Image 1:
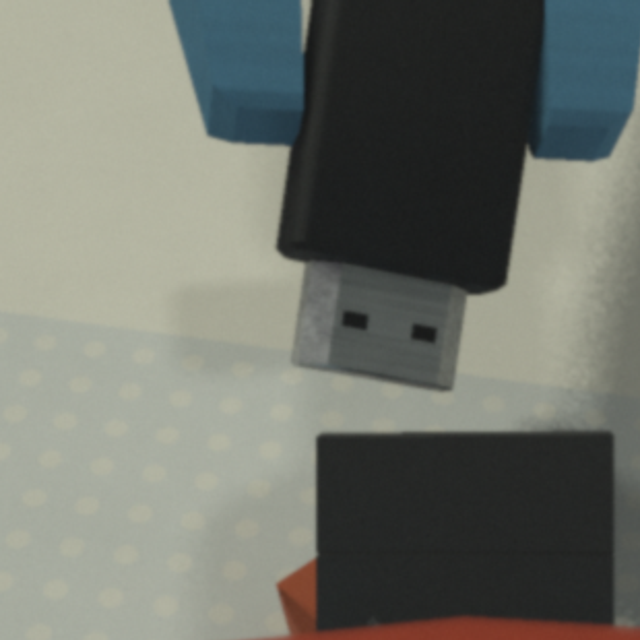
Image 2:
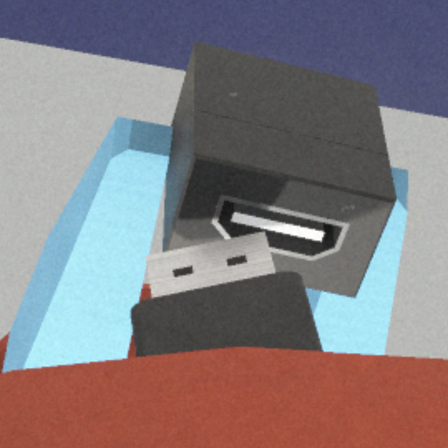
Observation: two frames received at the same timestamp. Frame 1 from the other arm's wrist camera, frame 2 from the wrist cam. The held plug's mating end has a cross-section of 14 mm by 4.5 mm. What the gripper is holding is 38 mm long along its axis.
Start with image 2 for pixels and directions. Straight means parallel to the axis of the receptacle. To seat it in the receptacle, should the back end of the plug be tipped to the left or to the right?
left
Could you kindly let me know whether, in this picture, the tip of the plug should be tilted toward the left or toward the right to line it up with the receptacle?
The tip should be tilted toward the right.
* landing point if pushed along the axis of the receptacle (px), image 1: [374, 438]
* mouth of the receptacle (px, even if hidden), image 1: [470, 440]
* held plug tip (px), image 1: [375, 378]
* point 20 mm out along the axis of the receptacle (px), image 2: [285, 336]
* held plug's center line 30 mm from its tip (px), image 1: [426, 27]
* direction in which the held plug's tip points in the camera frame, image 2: [-0.16, -0.69, 0.70]
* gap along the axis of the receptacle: 5.1 mm
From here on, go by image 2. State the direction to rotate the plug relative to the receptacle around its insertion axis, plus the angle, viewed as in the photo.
clockwise, 24°
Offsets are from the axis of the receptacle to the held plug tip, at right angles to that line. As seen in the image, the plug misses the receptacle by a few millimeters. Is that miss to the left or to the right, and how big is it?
To the left, 8.4 mm
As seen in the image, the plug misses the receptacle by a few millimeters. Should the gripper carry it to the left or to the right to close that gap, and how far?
To the right, 8.4 mm
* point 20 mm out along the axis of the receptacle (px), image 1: [470, 209]
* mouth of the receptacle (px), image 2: [278, 230]
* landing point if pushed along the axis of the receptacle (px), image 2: [207, 231]
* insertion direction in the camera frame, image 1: [0.00, 1.00, 0.01]
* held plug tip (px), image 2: [207, 257]
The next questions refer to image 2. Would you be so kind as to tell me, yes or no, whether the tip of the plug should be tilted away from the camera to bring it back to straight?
Yes
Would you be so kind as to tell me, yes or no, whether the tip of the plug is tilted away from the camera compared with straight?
No
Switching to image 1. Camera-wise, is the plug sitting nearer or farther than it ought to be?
nearer
